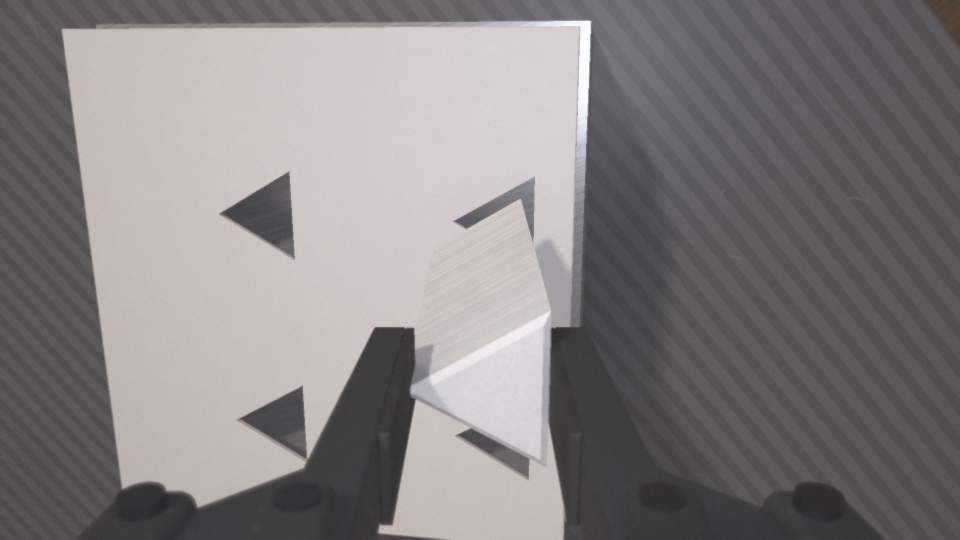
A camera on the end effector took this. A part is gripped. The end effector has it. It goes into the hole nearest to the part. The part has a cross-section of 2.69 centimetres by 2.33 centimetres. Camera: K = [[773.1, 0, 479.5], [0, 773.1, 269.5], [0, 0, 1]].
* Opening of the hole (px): [506, 223]
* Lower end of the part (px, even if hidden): [491, 246]
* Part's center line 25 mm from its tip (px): [492, 271]
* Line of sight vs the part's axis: 14.2°
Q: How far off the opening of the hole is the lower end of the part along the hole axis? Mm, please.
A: Unclear when looking along the axis: about 13 to 37 mm. A side view would settle it.
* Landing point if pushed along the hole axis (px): [499, 232]
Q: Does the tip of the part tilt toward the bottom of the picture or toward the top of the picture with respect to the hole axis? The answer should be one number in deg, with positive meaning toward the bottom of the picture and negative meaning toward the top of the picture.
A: -1.1
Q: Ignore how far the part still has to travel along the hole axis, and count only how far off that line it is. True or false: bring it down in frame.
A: False
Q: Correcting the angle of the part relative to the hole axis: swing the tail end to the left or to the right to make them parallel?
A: Left
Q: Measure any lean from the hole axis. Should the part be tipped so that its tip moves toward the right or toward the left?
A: Its tip should move toward the right.
